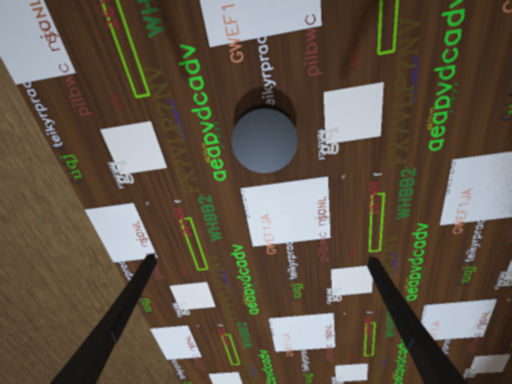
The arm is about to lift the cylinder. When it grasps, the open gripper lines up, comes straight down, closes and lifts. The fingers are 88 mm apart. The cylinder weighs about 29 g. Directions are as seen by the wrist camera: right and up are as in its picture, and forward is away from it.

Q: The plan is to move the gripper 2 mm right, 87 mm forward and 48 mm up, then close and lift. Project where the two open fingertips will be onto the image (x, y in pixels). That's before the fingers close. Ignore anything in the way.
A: (202, 164) and (320, 165)

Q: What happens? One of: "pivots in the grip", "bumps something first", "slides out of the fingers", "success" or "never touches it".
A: slides out of the fingers

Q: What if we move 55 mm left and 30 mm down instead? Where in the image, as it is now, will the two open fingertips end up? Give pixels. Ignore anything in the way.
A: (25, 329) and (234, 334)

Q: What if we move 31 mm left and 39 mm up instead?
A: (82, 164) and (293, 165)
